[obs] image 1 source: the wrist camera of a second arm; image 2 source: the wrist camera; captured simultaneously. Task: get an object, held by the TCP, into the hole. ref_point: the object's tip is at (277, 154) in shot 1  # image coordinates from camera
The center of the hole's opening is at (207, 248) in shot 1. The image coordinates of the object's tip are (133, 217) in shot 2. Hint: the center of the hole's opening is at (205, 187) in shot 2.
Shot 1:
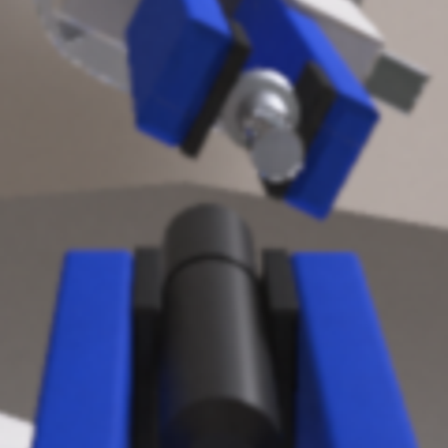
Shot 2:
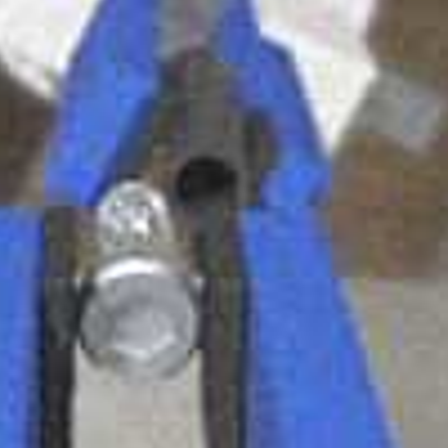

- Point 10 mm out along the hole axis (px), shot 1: (205, 217)
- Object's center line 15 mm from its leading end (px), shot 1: (264, 124)
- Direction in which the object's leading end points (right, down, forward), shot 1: [0.06, 0.25, -0.97]
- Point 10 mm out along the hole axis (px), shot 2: (208, 215)
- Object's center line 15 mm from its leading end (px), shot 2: (137, 279)
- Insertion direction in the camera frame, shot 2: [0.00, -0.23, 0.97]
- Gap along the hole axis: 29.1 mm
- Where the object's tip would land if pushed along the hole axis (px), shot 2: (136, 135)
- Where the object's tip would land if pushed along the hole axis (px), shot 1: (294, 233)
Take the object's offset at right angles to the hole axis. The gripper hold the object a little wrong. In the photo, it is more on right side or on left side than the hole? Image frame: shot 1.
Right side
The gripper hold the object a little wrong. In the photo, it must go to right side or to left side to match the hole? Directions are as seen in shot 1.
Left side
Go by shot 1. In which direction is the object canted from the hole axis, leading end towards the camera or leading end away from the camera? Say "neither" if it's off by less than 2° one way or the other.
neither
